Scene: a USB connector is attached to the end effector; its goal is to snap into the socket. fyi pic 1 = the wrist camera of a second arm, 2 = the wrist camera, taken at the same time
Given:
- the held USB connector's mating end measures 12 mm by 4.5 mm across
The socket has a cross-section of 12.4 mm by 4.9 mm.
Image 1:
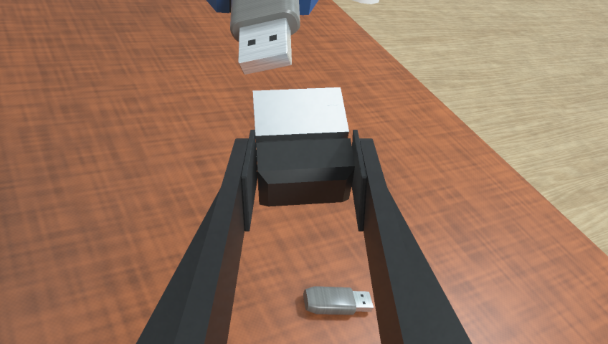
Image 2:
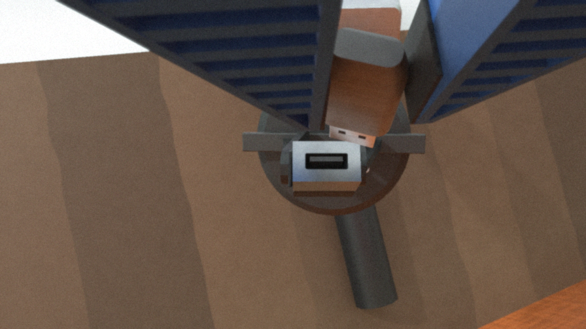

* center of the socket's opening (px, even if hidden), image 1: (296, 107)
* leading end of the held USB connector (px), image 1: (265, 64)
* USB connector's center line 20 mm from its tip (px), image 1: (265, 7)
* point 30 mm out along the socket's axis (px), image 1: (285, 24)
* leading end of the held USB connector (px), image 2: (352, 135)
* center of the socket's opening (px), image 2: (326, 161)
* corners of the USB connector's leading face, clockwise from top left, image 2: (333, 122), (376, 133), (372, 148), (329, 137)
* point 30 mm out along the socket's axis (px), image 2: (334, 124)
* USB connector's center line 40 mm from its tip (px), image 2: (365, 52)
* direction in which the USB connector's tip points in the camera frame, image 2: [0.07, 0.32, 0.95]
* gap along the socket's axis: 10 mm
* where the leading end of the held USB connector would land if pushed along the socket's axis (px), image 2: (348, 147)
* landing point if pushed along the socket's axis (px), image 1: (267, 95)
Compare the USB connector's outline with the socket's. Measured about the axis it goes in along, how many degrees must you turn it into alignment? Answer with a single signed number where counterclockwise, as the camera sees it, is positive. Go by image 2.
+17 degrees
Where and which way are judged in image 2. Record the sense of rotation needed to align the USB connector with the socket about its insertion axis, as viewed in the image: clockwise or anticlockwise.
anticlockwise
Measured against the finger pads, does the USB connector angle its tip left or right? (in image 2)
right
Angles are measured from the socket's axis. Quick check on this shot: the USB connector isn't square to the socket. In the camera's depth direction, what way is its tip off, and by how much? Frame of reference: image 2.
Toward the camera, 2°
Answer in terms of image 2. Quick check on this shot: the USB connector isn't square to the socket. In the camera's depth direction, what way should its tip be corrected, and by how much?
Away from the camera, 2°
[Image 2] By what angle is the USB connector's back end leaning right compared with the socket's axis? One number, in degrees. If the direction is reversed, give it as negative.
-4
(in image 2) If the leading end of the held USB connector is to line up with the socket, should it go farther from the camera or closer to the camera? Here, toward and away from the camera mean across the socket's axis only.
closer
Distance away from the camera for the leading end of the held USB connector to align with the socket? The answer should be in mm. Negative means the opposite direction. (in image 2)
-6
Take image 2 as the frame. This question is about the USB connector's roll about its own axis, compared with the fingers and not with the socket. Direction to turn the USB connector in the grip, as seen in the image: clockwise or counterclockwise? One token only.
counterclockwise
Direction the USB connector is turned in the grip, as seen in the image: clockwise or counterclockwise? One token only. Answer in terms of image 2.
clockwise
